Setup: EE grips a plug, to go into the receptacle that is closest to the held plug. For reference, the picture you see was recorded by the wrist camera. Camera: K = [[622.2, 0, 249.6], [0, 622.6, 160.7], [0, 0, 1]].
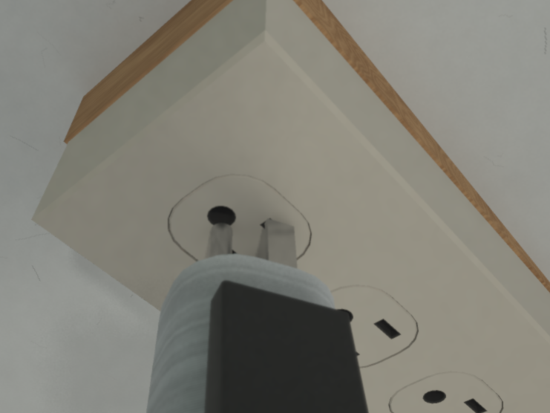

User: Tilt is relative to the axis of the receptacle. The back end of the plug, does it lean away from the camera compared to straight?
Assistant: Yes
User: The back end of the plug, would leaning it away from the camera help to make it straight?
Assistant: No
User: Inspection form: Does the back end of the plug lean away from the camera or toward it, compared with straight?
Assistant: The back end leans 3° away from the camera.
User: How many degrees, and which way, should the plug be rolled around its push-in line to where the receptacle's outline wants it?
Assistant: 26° clockwise.
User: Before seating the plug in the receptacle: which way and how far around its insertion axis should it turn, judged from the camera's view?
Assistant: clockwise 26°
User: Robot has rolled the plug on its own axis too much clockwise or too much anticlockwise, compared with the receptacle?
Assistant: anticlockwise
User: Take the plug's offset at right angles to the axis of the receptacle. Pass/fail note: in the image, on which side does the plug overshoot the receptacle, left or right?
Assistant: Right
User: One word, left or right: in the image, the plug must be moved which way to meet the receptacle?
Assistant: left
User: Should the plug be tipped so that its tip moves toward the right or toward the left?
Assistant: Its tip should move toward the right.
